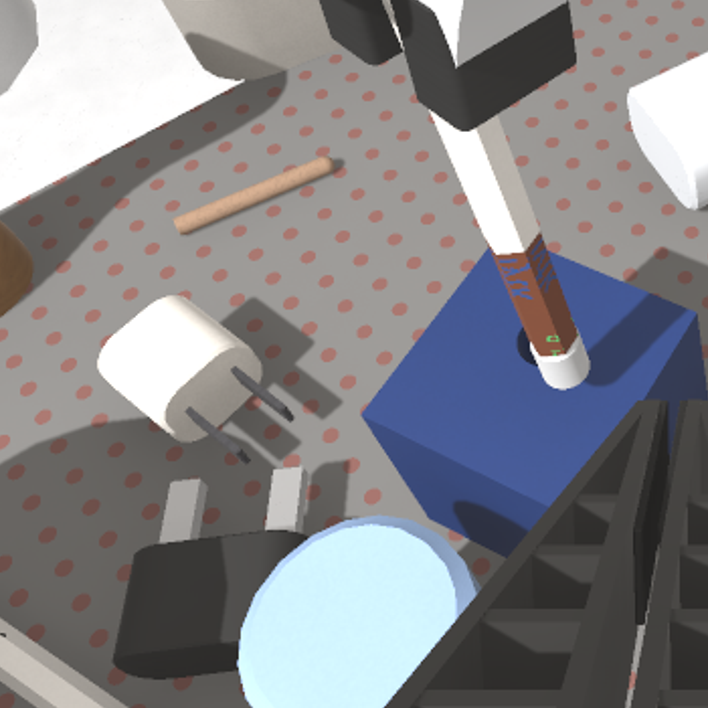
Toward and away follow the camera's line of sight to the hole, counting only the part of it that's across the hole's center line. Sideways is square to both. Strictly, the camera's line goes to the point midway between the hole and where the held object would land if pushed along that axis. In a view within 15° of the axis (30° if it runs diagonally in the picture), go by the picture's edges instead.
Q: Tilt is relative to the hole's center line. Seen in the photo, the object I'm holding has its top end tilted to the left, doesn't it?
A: Yes
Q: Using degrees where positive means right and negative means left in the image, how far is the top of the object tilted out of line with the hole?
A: -2.0°
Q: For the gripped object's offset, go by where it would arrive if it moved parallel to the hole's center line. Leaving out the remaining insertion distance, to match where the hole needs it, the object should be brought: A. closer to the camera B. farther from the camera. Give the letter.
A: B
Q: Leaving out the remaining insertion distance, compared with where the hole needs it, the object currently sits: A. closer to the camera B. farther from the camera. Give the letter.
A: A
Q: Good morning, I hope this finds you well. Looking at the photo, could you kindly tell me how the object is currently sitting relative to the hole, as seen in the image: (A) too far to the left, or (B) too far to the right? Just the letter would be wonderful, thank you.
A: B
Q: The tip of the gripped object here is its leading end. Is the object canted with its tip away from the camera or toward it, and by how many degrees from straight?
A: Tip toward the camera, 2.3°
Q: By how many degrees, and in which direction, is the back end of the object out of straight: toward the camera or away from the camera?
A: 2.3°, away from the camera
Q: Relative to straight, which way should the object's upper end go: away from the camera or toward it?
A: Its upper end should go toward the camera.
